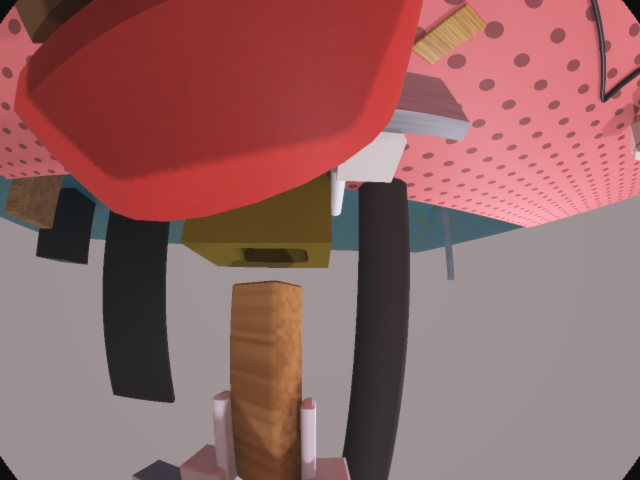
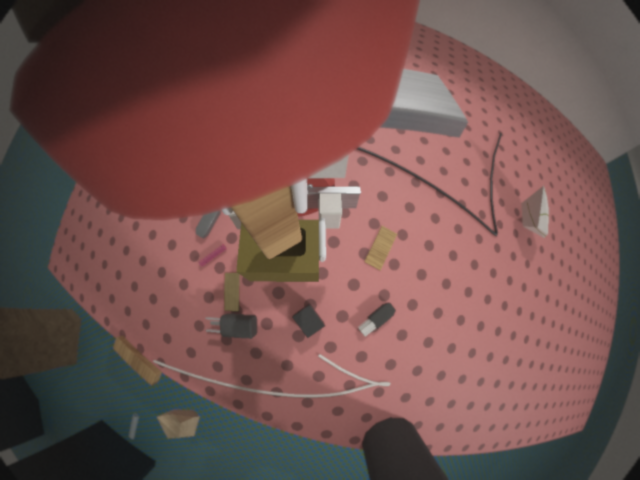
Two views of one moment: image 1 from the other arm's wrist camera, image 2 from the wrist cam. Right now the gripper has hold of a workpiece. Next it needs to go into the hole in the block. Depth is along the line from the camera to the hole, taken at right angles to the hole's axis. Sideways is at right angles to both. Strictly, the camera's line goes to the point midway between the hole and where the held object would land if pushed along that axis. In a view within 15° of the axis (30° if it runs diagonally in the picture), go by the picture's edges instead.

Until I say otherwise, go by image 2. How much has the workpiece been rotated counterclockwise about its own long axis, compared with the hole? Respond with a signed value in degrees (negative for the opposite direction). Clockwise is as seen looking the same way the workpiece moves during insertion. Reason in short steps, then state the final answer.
Across its leading end, its midline runs from (263, 248) to (295, 230)
Matched to the hole, that would run from (261, 239) to (297, 239)
So it's rolled about 32° counterclockwise
So: 32

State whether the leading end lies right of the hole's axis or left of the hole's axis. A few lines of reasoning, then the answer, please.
Leading end at (279, 239), hole at (284, 241)
Gap along the axis ≈ 9.6 mm
Pushed straight in, it lands at (281, 245)
Its miss has a component of 4.1 px left
Scale that way ≈ 1.75 px/mm
Offset = 4.1 / 1.75 = 2.3 mm
So: Left

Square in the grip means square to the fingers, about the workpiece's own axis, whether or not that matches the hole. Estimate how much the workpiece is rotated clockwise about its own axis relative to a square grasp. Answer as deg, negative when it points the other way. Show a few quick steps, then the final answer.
Across its leading end, its midline runs from (263, 248) to (295, 230)
Square in the fingers, that would run from (261, 239) to (297, 239)
So it's rolled about 32° counterclockwise
So: -32

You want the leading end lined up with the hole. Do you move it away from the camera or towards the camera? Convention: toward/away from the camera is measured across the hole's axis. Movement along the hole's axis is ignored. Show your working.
Image 2: leading end at (279, 239), hole at (284, 241)
Image 1: leading end at (266, 285), hole at (271, 256)
Let g be the gap along the axis, d the offset away from image 2's camera, and s the offset to the right in image 2
s ≈ -2.4 mm
In image 2 it looks 2.3 mm out along the axis: 0.36 g + 0.93 d + 0.02 s = 2.3
In image 1 it looks 9.9 mm out along the axis: 0.97 g - 0.21 d - 0.15 s = 9.9
Solving: g = 9.6 mm, d = -1.2 mm
So: Away

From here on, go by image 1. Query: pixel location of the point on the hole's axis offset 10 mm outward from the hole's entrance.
(270, 285)

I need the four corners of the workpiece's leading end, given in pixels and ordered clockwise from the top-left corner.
(233, 283), (275, 280), (302, 286), (259, 289)

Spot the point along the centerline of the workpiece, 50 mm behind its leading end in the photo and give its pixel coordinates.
(266, 427)

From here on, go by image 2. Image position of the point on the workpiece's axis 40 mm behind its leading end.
(263, 203)

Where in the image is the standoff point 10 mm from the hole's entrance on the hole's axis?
(282, 235)

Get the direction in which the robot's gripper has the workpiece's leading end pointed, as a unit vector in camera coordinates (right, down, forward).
[-0.01, 0.34, 0.94]

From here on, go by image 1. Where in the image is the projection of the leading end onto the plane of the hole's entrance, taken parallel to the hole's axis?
(268, 257)
